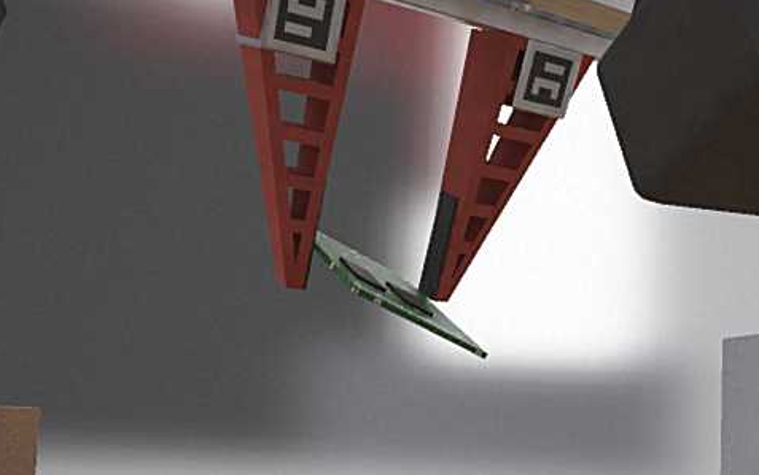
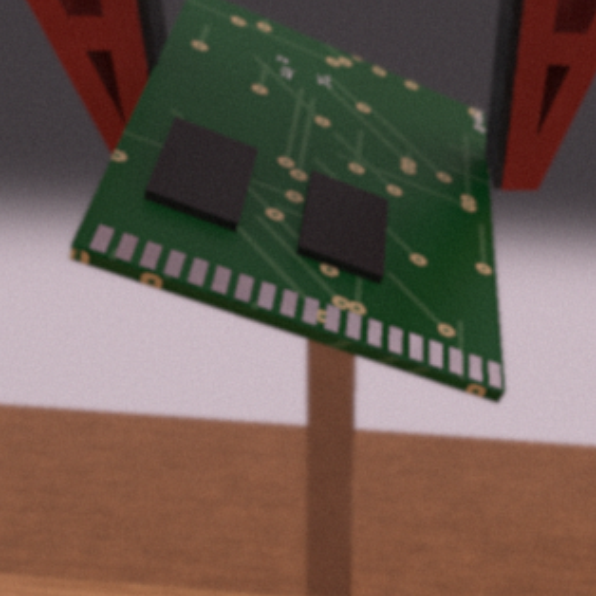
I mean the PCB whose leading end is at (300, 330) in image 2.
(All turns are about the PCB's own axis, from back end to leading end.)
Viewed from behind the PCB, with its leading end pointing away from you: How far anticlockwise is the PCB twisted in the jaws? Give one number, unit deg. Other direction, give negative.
19
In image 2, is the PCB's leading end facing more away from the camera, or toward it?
Toward
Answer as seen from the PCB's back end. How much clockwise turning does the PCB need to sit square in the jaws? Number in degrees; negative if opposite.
19
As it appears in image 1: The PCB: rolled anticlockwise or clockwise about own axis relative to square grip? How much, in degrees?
Clockwise, 19 deg
